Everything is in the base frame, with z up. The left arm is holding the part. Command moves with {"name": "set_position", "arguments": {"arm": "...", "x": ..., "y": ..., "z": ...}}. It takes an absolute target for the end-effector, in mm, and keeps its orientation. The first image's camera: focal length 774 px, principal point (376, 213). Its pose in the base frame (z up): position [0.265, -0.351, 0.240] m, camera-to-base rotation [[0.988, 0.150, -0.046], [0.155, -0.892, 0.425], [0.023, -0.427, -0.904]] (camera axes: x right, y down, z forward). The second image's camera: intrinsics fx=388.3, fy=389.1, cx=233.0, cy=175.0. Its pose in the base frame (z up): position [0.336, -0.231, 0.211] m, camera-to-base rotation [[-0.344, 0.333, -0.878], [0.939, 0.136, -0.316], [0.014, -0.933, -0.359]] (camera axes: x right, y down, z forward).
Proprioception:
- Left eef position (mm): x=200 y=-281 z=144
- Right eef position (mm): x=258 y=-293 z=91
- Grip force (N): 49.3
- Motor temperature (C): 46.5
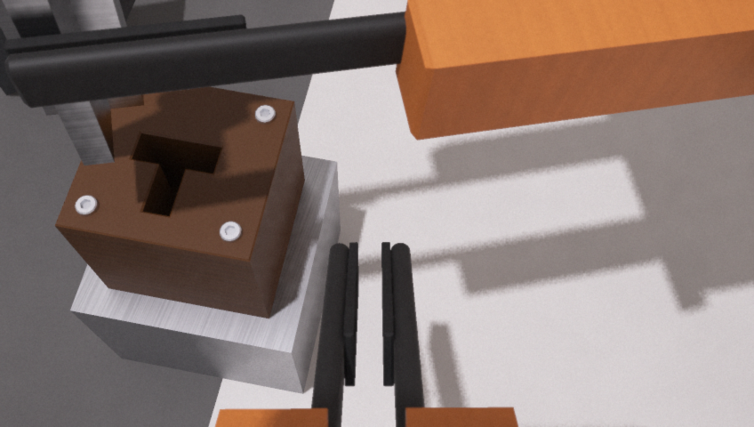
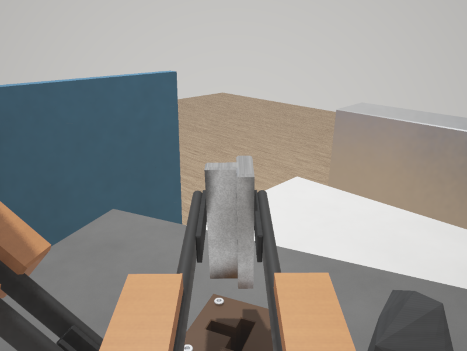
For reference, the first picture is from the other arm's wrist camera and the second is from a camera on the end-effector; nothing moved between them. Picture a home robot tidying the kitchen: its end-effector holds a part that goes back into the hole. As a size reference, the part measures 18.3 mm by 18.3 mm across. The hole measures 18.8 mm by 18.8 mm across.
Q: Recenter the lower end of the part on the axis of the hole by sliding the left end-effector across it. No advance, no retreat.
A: {"name": "set_position", "arguments": {"arm": "left", "x": 209, "y": -279, "z": 144}}
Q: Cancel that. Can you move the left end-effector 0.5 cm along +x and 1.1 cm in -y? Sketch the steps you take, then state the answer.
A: Now at x=200 y=-281 z=144
Move by x=5 y=-11 z=0
x: 200 + 5 = 205
y: -281 - 11 = -292
z: 144 + 0 = 144
So: {"name": "set_position", "arguments": {"arm": "left", "x": 205, "y": -292, "z": 144}}
